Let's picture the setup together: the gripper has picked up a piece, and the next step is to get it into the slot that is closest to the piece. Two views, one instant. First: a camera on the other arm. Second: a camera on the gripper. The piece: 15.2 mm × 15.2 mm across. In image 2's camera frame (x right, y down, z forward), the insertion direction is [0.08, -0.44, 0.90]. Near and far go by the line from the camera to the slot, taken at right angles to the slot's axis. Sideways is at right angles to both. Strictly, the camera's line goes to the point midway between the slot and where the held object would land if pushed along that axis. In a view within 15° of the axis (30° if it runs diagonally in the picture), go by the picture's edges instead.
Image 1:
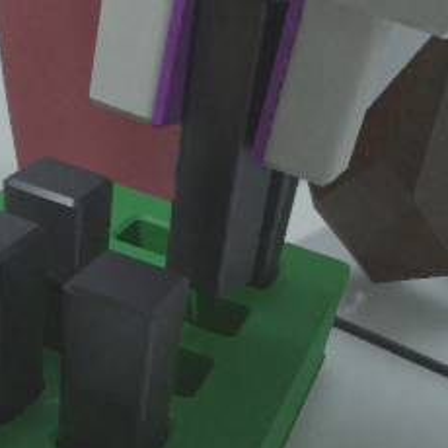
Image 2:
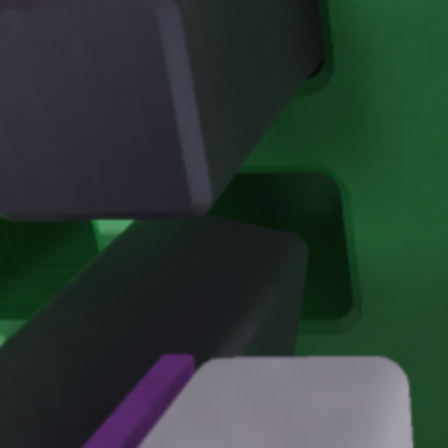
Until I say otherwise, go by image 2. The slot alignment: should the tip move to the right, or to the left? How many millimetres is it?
Right, 1.5 mm
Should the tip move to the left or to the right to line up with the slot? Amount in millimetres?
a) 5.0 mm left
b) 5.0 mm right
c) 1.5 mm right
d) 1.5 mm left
c
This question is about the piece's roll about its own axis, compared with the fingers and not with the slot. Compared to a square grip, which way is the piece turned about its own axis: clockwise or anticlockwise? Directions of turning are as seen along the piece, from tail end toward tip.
Clockwise
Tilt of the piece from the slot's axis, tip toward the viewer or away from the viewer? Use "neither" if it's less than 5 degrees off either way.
neither
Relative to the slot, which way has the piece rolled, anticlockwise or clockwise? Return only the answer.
Clockwise
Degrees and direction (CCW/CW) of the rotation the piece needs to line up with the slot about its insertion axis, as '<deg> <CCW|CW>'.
14 CCW
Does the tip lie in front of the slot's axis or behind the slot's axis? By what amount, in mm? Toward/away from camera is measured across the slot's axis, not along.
Behind, 1.1 mm
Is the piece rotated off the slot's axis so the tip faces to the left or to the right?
Right
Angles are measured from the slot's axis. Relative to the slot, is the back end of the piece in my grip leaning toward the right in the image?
No
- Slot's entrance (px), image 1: (210, 308)
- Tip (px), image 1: (207, 280)
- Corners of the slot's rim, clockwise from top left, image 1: (191, 282), (254, 304), (232, 336), (164, 312)
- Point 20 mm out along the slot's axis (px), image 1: (225, 228)
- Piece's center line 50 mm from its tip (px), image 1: (244, 33)
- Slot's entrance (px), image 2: (263, 253)
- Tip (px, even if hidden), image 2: (223, 287)
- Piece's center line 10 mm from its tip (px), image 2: (183, 341)
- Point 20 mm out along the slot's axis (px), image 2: (197, 365)
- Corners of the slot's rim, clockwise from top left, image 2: (167, 178), (335, 175), (353, 325), (196, 326)
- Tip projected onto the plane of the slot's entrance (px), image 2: (244, 254)
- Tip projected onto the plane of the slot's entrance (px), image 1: (203, 306)
